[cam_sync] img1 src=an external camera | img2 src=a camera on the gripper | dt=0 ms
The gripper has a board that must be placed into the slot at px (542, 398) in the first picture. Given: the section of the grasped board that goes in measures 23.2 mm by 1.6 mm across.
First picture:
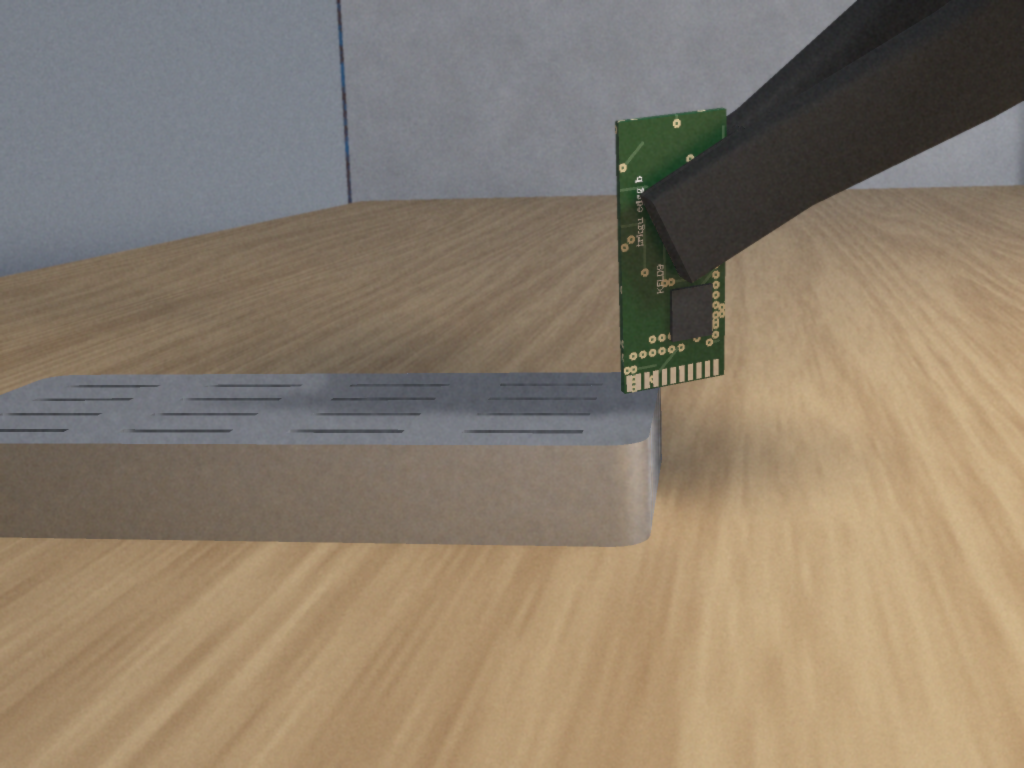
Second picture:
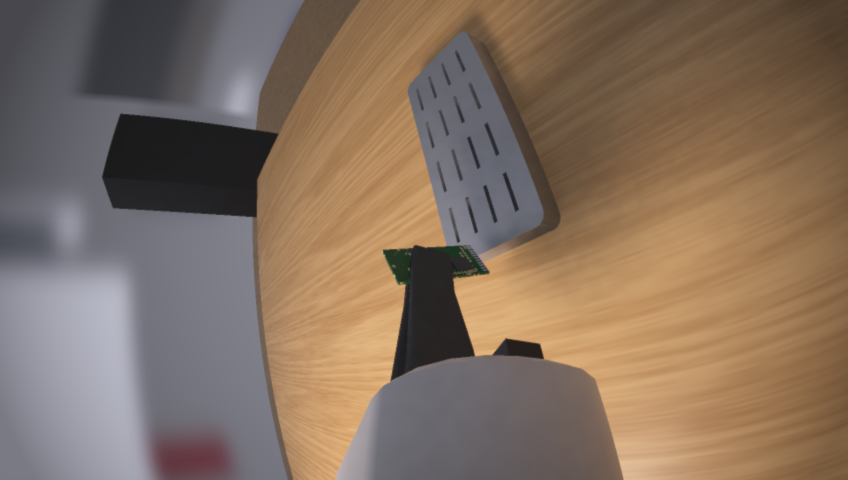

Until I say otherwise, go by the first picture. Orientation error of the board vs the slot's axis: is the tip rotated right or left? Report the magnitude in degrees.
0°
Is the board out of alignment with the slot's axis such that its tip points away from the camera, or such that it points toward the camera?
Away
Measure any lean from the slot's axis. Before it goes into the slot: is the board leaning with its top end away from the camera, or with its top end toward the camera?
toward
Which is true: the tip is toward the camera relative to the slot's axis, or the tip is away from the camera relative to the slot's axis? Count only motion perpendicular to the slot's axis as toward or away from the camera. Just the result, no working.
Toward
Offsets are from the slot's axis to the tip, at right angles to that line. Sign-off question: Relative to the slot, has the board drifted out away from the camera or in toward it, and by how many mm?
In toward the camera, 16.5 mm
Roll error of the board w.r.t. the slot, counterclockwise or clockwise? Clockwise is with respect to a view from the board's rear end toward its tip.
Counterclockwise
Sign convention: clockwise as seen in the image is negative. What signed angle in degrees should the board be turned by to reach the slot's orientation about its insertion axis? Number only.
-28
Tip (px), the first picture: (673, 383)
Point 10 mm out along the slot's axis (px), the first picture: (541, 354)
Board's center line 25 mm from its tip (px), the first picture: (672, 268)
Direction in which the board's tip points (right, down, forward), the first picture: [0.05, 0.93, 0.37]
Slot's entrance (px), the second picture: (490, 203)
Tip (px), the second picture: (479, 259)
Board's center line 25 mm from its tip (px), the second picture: (443, 262)
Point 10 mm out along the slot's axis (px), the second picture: (479, 201)
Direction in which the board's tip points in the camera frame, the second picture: [0.86, -0.04, 0.50]
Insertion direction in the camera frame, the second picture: [0.77, 0.04, 0.64]
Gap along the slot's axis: 6.2 mm
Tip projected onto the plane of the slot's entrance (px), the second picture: (486, 259)
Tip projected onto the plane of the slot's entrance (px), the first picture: (673, 412)
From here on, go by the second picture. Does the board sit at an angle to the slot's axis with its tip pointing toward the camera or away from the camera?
Toward
